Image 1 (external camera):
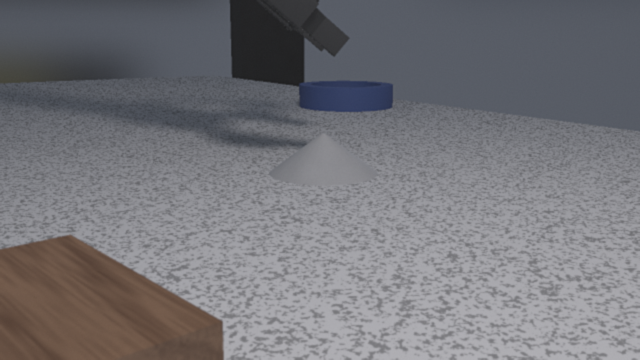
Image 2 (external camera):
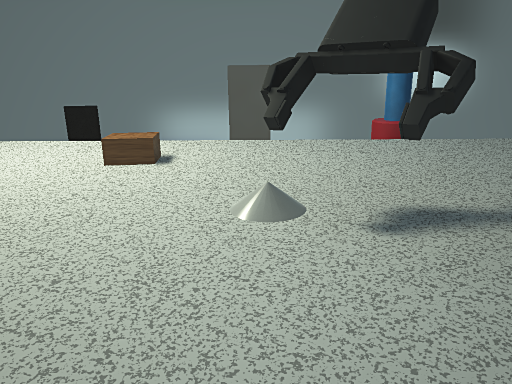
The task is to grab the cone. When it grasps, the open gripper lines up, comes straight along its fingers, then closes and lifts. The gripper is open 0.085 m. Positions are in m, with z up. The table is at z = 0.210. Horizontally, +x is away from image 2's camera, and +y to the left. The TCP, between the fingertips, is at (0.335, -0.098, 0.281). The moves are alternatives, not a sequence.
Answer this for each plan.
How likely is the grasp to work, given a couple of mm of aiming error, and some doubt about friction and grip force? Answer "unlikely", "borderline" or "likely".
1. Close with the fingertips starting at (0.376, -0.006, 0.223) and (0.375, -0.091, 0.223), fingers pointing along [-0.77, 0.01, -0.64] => unlikely
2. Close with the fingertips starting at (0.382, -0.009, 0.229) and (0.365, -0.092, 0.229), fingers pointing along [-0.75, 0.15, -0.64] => unlikely
